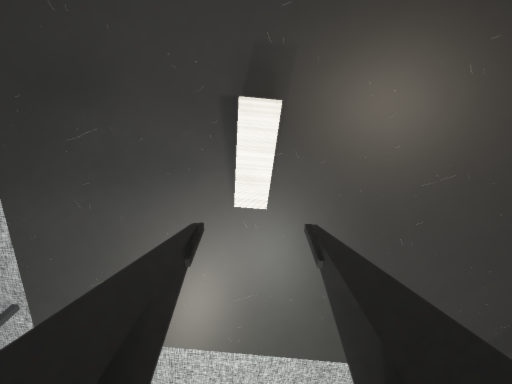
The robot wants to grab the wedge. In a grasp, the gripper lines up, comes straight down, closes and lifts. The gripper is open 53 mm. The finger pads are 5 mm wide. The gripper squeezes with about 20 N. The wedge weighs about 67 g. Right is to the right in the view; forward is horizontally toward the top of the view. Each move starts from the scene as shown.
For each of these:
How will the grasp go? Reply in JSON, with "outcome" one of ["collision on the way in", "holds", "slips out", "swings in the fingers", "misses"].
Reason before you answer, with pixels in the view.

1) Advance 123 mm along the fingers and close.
Open fingertips: [228, 165] and [281, 166]
Their height above the table: 8 mm
Way in: clear.
The fingers overlap it by 10 mm from their tips.
Width at the pads: 34 mm
Once gripped, the pads press on it head-on.
Weight: about 67 g
Center of mass: [256, 143], 23 mm horizontally from the middle of where it's gripped
The pads can hold that.
Answer: {"outcome": "holds"}

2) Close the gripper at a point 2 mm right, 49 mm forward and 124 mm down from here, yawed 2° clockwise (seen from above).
Open fingertips: [228, 112] and [285, 115]
Their height above the table: 6 mm
Way in: clear.
The fingers overlap it by 26 mm from their tips.
Width at the pads: 34 mm
Once gripped, the pads press on it head-on.
Weight: about 67 g
Center of mass: [256, 143], 26 mm horizontally from the middle of where it's gripped
The pads can hold that.
Answer: {"outcome": "holds"}

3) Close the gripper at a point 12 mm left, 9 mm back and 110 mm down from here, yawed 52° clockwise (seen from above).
Open fingertips: [224, 156] and [258, 198]
Their height above the table: 20 mm
Way in: clear.
Between the pads: nothing. They close 3 mm short of it.
Answer: {"outcome": "misses"}

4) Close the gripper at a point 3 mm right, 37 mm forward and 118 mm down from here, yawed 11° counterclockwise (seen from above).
Open fingertips: [229, 133] and [286, 122]
Their height above the table: 12 mm
Way in: clear.
The fingers overlap it by 17 mm from their tips.
Width at the pads: 37 mm
Once gripped, the pads press on it about 15° from head-on.
Weight: about 67 g
Center of mass: [256, 143], 15 mm horizontally from the middle of where it's gripped
The pads can hold that.
Answer: {"outcome": "holds"}

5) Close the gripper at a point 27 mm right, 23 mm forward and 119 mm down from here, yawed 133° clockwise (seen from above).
Open fingertips: [263, 163] and [304, 122]
Their height above the table: 12 mm
Way in: a finger hits the wedge at [262, 164].
Answer: {"outcome": "collision on the way in"}

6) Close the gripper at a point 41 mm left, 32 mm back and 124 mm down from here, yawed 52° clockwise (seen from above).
Open fingertips: [198, 176] and [231, 214]
Their height above the table: 7 mm
Way in: clear.
Between the pads: nothing. They close 14 mm to the side of it.
Answer: {"outcome": "misses"}

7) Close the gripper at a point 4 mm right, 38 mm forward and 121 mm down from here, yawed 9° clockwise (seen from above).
Open fingertips: [231, 121] and [287, 131]
Their height above the table: 10 mm
Way in: clear.
The fingers overlap it by 19 mm from their tips.
Width at the pads: 34 mm
Once gripped, the pads press on it head-on.
Weight: about 67 g
Center of mass: [256, 143], 16 mm horizontally from the middle of where it's gripped
The pads can hold that.
Answer: {"outcome": "holds"}

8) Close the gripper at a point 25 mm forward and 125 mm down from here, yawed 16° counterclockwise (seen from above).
Open fingertips: [229, 147] and [282, 132]
Their height above the table: 6 mm
Way in: clear.
The fingers overlap it by 21 mm from their tips.
Width at the pads: 38 mm
Once gripped, the pads press on it about 20° from head-on.
Weight: about 67 g
Center of mass: [256, 143], 3 mm horizontally from the middle of where it's gripped
The pads can hold that.
Answer: {"outcome": "holds"}
